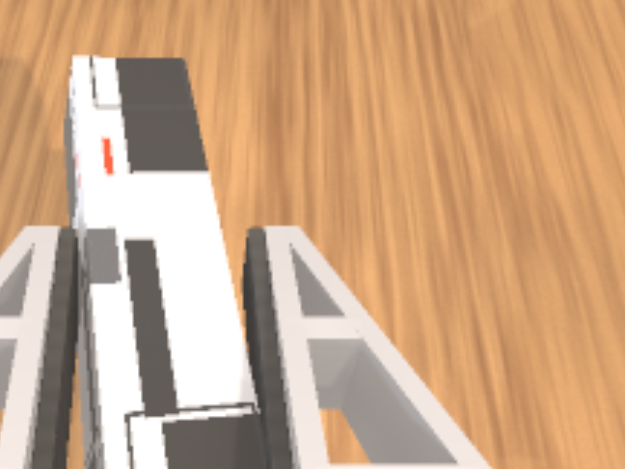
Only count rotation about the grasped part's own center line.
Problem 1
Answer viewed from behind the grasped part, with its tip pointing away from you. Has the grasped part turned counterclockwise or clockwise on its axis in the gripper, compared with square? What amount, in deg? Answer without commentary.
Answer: Clockwise, 10°

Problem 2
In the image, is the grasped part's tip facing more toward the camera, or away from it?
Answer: Away
